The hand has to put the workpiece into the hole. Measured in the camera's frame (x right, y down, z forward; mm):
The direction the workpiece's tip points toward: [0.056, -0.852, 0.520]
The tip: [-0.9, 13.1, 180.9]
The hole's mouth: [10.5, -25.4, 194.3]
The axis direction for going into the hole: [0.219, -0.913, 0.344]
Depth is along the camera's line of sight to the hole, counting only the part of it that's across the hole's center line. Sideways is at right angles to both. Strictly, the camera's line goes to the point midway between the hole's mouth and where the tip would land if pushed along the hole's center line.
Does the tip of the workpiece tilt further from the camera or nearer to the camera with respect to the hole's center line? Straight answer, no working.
Further
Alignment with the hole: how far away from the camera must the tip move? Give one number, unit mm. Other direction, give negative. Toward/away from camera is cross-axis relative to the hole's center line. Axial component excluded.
-1.2
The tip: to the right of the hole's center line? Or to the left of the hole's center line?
Left
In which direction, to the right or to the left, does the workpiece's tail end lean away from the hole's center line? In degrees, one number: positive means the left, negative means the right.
-9
